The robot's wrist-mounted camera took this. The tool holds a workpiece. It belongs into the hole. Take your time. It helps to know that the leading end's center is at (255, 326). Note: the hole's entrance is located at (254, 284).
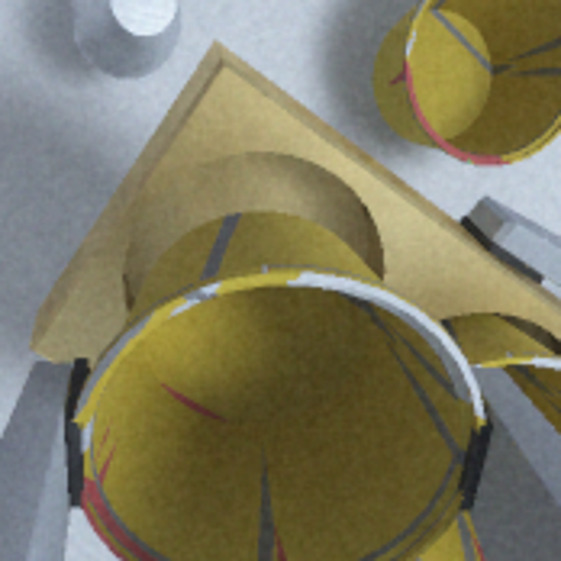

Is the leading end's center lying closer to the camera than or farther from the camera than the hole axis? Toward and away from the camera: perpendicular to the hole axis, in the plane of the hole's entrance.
closer

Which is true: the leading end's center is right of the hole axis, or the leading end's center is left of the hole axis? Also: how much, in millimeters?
1.7 mm left

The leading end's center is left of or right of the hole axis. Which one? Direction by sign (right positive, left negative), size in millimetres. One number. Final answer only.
-1.7

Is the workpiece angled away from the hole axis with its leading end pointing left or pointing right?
right

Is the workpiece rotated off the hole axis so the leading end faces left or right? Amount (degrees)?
2° right
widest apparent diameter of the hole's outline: 263 px
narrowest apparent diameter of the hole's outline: 243 px
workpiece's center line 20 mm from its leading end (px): (265, 390)
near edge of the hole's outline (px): (222, 157)
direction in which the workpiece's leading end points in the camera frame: [-0.02, -0.56, 0.82]
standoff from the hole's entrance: 27.5 mm
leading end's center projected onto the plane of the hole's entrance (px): (240, 264)
